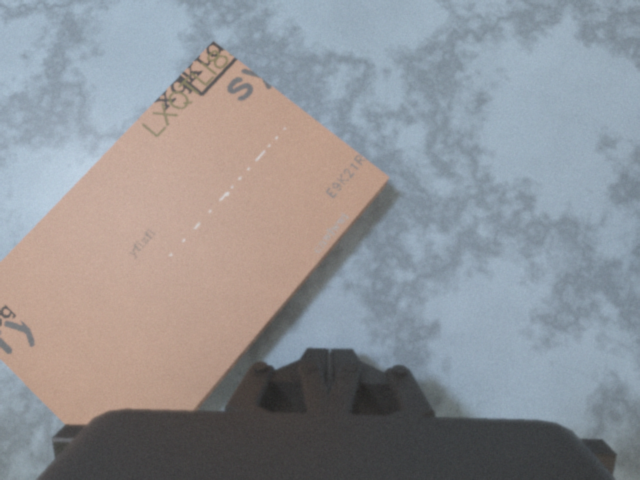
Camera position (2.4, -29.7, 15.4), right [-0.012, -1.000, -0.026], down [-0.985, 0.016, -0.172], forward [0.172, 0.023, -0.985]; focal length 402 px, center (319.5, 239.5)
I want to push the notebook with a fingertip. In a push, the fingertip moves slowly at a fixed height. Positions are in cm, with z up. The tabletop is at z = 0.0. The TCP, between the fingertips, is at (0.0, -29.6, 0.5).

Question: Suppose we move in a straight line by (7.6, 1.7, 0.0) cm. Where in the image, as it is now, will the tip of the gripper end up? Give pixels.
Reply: (282, 172)

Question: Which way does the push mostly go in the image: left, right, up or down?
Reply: up

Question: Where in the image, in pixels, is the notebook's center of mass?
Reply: (180, 245)

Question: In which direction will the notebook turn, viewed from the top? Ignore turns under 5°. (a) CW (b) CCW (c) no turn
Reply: b

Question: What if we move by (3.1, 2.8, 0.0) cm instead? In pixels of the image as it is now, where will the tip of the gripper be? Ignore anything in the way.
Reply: (251, 289)

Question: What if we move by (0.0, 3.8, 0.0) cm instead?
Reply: (224, 377)

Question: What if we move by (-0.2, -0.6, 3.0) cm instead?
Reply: (349, 400)
